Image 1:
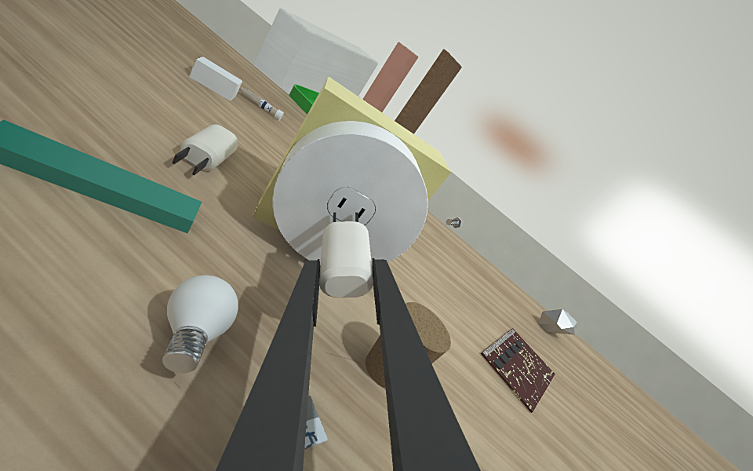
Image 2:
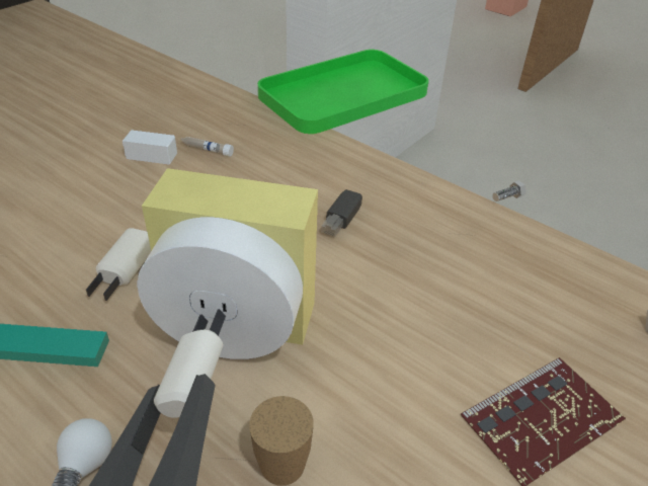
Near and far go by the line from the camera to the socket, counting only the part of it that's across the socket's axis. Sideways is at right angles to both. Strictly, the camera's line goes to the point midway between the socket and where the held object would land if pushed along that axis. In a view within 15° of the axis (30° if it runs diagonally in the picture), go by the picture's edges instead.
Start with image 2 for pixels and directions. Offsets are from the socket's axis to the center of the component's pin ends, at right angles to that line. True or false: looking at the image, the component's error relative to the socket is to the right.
True
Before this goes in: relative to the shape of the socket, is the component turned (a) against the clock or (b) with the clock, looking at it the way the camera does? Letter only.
a
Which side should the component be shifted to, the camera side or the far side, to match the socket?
The camera side, 5.7 mm.
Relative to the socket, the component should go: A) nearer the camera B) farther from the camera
A
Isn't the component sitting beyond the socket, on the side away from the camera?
Yes
